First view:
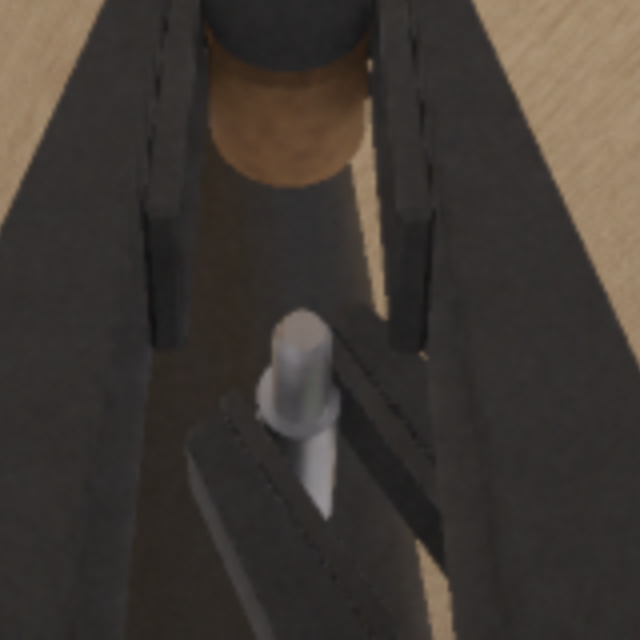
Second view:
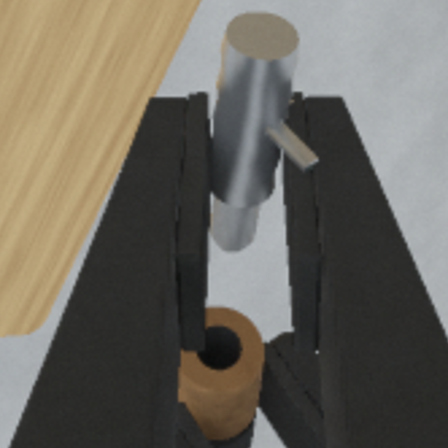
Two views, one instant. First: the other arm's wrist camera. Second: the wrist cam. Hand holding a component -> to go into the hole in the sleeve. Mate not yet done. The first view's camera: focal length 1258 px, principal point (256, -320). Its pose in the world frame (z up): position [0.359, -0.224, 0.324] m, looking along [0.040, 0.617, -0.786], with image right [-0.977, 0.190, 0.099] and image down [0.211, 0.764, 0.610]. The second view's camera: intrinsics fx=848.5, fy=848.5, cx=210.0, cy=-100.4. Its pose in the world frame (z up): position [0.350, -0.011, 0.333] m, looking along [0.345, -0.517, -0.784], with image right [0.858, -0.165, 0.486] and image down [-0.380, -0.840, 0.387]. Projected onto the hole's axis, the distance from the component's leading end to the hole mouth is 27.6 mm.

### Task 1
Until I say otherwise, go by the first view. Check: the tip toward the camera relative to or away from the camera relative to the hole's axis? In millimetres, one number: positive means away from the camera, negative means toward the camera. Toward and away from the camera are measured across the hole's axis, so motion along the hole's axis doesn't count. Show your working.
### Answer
The first view: tip at (303, 330), hole at (288, 122)
The second view: tip at (231, 238), hole at (218, 347)
Let g be the gap along the axis, d the offset away from the first view's camera, and s the offset to the right in the first view
s ≈ 1.5 mm
In the first view it looks 18.8 mm out along the axis: 0.62 g - 0.78 d + 0.01 s = 18.8
In the second view it looks 12.0 mm out along the axis: 0.52 g + 0.64 d - 0.57 s = 12.0
Solving: g = 27.5 mm, d = -2.2 mm
So: -2.2
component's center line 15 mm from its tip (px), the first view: (298, 417)
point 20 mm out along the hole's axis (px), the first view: (288, 262)
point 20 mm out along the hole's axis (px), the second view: (226, 259)
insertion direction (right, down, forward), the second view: [-0.05, 0.85, 0.52]
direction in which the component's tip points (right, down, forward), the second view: [-0.09, 0.85, 0.52]
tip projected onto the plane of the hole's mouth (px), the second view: (219, 364)
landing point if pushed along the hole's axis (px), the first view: (305, 142)
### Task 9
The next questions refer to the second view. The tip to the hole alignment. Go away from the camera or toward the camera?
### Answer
away
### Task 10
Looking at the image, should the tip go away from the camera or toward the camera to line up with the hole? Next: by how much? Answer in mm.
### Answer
away, 2.5 mm
